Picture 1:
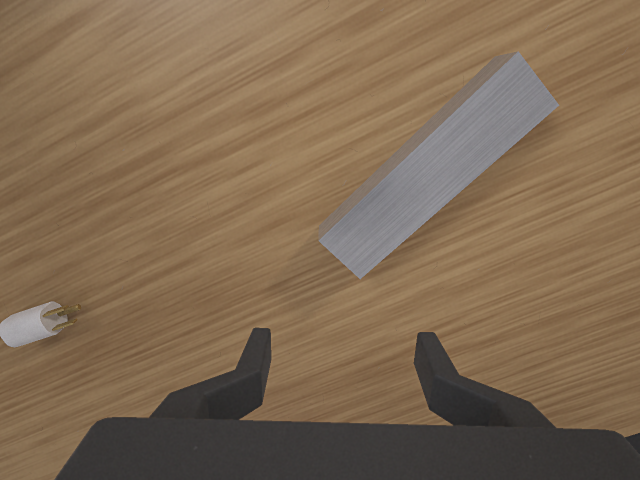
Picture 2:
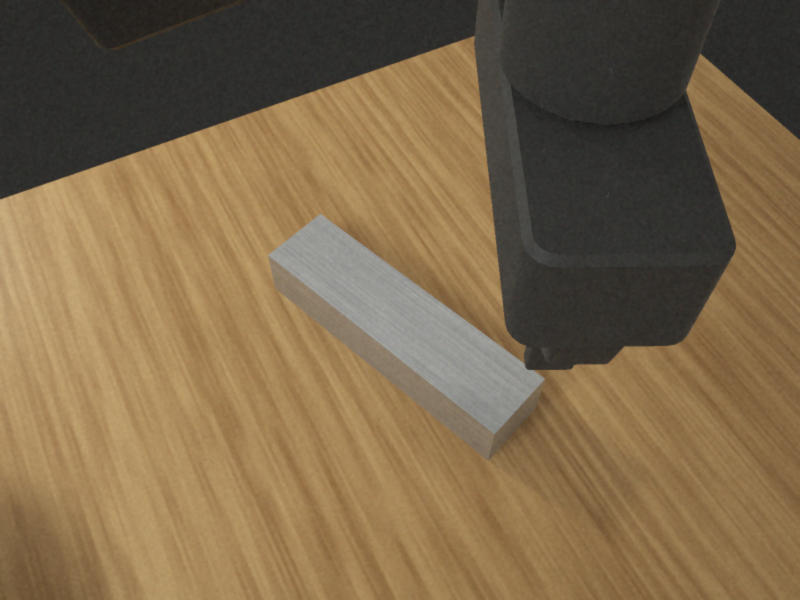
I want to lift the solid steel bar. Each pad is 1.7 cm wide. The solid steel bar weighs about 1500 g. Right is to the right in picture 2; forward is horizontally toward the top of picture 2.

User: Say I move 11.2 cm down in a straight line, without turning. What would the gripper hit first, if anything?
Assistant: The solid steel bar
